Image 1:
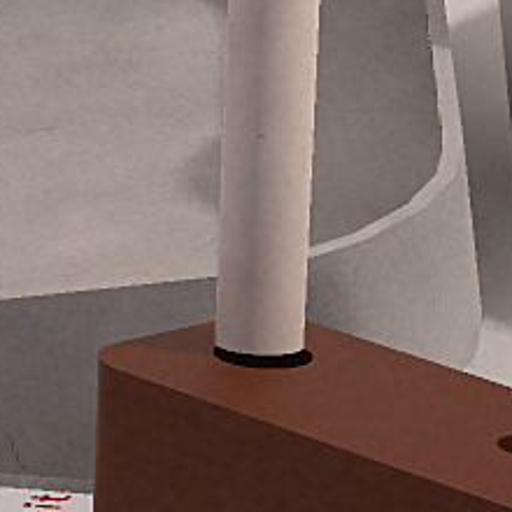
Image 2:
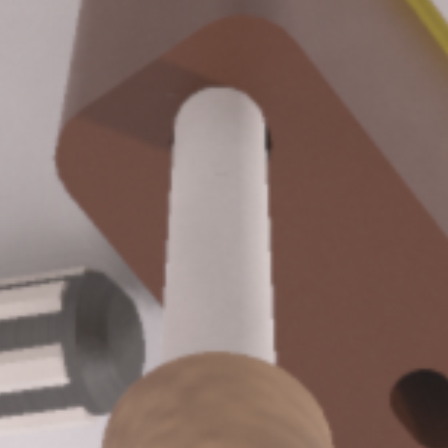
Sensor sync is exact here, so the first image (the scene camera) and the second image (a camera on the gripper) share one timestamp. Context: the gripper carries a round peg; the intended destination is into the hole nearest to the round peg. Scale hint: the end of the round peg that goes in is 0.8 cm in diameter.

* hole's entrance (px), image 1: (263, 354)
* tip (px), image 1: (259, 344)
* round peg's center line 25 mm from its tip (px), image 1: (270, 71)
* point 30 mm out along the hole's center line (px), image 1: (280, 27)
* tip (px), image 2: (219, 129)
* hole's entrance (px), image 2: (221, 145)
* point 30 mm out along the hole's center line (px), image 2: (219, 313)
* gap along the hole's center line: 0.4 mm
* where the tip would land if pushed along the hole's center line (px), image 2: (219, 127)
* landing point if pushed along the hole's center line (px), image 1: (258, 348)
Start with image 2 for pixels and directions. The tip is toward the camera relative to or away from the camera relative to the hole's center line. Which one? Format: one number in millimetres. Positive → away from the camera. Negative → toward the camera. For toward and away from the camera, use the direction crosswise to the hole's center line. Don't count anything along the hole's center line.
-1.7
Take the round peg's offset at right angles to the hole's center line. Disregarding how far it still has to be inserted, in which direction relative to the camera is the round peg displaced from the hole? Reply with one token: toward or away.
toward
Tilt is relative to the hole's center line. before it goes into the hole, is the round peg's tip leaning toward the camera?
no
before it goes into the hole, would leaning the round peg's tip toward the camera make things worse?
no
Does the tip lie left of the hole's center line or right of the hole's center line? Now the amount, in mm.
left, 0.1 mm
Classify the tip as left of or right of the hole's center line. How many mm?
left, 0.1 mm
